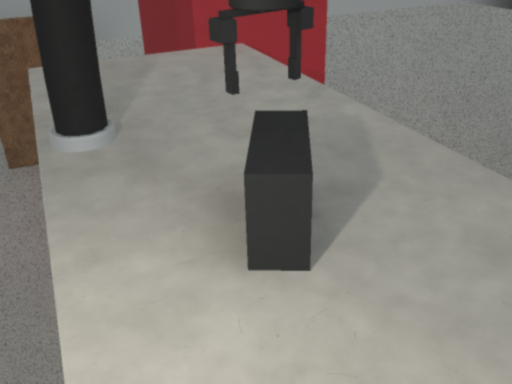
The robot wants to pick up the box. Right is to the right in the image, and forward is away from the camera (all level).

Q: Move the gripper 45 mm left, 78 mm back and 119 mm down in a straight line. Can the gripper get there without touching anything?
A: No
